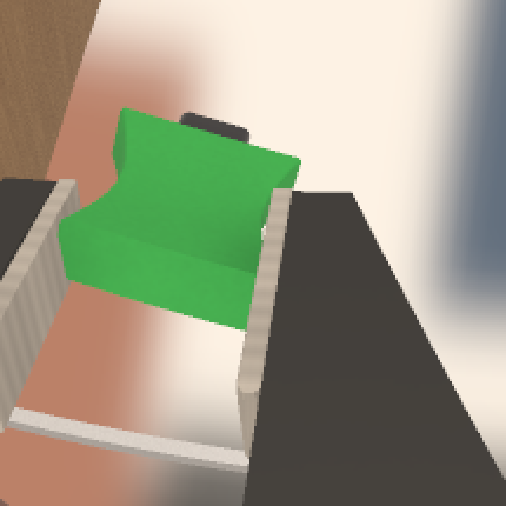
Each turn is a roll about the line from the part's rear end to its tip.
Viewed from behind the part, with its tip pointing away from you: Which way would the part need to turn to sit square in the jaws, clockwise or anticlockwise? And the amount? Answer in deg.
Anticlockwise, 17°
